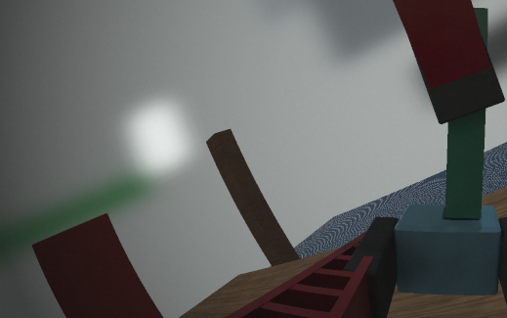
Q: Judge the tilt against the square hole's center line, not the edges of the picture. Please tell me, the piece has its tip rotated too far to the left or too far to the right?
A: Too far to the left.
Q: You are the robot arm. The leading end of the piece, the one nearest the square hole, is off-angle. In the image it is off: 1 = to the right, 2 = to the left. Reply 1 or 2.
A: 2
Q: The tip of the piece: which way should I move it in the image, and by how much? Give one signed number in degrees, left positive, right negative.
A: -1.8°
